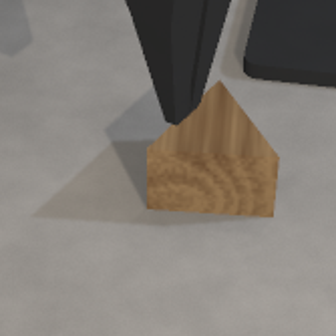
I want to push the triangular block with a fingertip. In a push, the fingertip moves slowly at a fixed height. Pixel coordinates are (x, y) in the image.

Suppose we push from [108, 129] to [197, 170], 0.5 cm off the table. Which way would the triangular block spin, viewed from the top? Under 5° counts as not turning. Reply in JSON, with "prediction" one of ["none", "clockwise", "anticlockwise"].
{"prediction": "none"}
